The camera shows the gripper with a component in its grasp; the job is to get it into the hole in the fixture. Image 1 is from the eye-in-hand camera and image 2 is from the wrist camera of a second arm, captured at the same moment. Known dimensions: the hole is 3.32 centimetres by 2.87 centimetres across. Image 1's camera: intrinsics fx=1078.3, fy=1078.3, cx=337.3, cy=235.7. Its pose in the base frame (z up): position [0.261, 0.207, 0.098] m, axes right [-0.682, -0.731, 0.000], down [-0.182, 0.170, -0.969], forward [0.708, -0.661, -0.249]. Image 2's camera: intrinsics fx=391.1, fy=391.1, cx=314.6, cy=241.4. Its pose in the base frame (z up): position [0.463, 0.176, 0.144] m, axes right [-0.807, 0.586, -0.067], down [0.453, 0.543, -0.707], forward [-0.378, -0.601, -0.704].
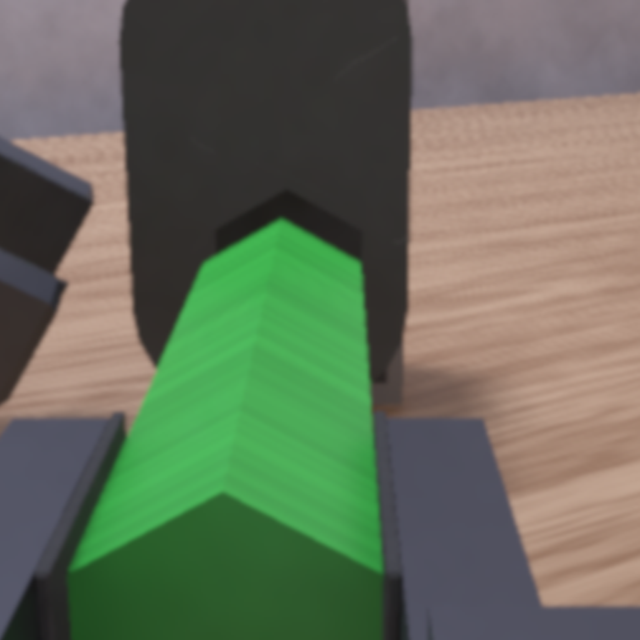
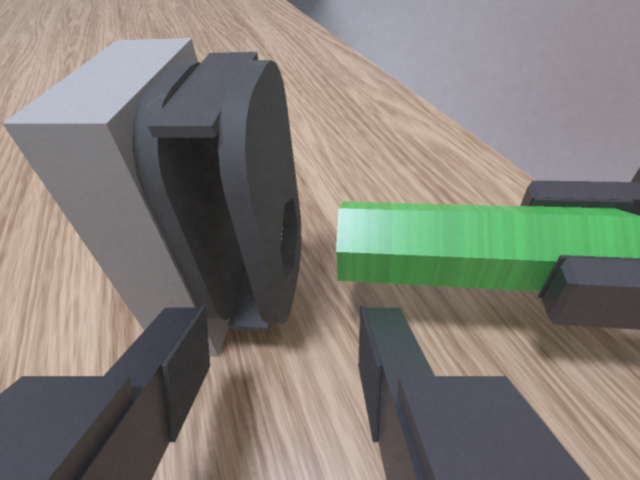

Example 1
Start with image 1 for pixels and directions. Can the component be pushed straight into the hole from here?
Yes. It's lined up and straight, so slide it straight in.
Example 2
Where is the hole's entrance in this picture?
x=287, y=273
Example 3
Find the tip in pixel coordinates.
x=282, y=306
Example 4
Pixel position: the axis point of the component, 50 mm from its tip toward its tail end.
x=263, y=426
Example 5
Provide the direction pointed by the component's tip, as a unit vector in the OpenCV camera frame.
[0.00, -0.25, 0.97]
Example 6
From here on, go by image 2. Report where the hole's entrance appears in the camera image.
x=289, y=237
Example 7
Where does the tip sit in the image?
x=339, y=240
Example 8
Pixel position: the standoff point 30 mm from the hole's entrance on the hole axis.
x=368, y=240
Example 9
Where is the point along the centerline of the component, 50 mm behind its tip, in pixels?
x=477, y=245
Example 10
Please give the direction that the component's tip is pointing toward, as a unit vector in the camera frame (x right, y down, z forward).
[-0.99, -0.04, 0.13]
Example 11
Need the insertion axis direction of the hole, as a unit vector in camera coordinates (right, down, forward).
[-0.99, -0.04, 0.13]
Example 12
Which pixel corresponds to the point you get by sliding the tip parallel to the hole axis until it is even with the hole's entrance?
x=289, y=238
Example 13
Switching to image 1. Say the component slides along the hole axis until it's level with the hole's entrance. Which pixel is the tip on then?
x=287, y=274
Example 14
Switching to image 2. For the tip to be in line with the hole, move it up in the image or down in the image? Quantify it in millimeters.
Up, 0.2 mm
